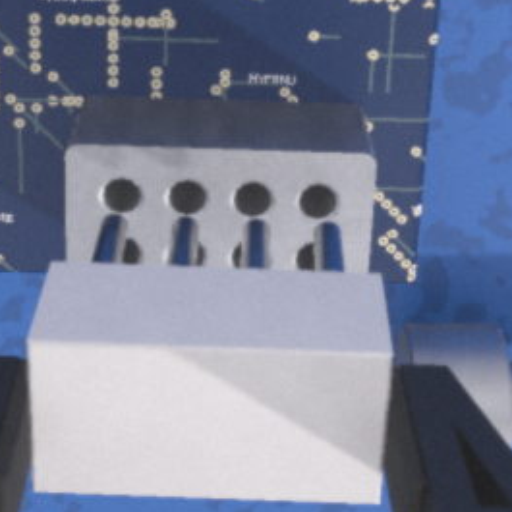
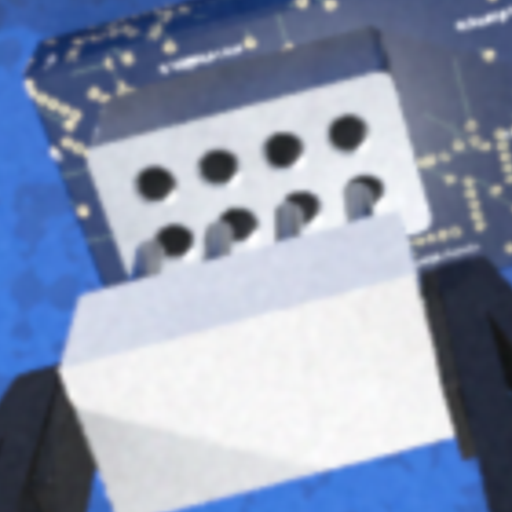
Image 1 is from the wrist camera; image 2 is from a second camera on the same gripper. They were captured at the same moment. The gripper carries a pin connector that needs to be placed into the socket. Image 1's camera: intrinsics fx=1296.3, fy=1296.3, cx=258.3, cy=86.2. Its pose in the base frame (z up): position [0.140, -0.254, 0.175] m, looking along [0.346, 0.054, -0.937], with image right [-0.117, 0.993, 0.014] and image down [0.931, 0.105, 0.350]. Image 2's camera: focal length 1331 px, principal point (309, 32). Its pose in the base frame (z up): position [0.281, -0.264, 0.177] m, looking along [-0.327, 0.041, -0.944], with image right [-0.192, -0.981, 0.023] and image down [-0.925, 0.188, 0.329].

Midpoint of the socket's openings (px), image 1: (219, 229)
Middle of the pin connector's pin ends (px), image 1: (220, 260)
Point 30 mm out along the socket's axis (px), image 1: (214, 363)
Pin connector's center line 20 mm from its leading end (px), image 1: (212, 362)
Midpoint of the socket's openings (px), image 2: (260, 190)
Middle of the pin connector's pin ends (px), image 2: (262, 255)
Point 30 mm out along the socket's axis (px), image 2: (257, 323)
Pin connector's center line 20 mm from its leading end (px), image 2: (263, 346)
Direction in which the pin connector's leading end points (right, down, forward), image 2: [-0.03, -0.29, 0.96]
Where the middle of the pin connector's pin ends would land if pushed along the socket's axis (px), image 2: (263, 206)
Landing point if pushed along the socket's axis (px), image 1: (221, 213)

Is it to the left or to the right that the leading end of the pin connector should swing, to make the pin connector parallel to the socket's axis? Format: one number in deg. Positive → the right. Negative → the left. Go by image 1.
-1

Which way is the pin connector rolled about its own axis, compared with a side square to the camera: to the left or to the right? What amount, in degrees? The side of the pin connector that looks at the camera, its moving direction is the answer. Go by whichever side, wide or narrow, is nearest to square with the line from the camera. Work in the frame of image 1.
2 degrees left

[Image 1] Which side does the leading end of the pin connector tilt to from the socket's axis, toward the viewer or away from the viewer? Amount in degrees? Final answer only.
2 degrees toward

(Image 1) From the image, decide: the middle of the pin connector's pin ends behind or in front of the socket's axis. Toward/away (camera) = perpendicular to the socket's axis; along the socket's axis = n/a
In front

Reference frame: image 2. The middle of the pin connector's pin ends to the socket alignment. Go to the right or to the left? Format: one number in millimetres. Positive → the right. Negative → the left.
0
